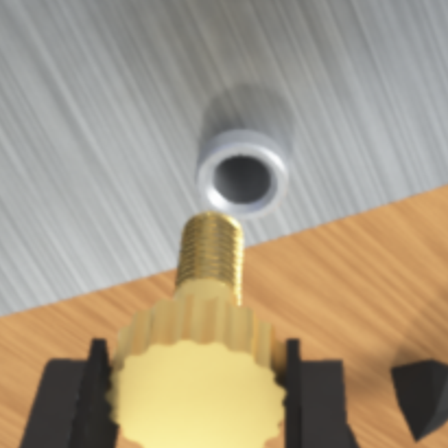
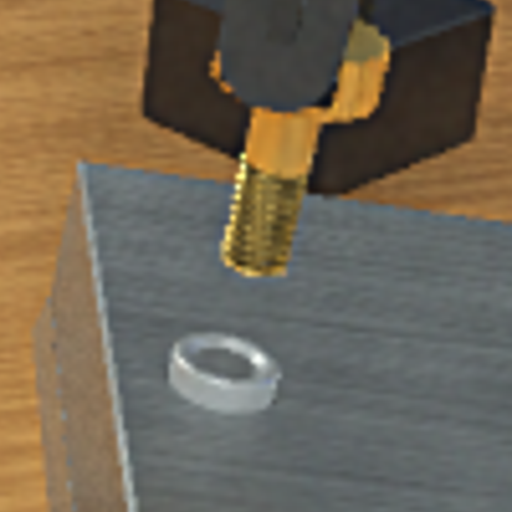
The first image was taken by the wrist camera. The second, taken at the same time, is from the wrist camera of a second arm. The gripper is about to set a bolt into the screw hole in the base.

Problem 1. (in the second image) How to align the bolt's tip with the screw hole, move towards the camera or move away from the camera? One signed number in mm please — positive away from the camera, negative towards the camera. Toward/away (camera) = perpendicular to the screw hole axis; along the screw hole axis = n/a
-3.2
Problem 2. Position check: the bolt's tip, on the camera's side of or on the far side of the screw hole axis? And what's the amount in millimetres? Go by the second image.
3.2 mm to the far side
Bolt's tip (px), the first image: (212, 234)
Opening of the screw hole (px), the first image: (241, 184)
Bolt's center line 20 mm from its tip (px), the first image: (202, 340)
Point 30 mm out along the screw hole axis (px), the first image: (230, 331)
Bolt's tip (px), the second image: (253, 262)
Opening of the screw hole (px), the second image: (226, 357)
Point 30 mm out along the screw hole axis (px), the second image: (280, 131)
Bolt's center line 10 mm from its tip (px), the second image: (270, 188)
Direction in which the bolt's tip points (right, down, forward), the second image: [-0.14, 0.91, 0.39]
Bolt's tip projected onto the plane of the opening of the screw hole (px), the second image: (233, 346)
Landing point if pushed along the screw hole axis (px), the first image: (217, 183)
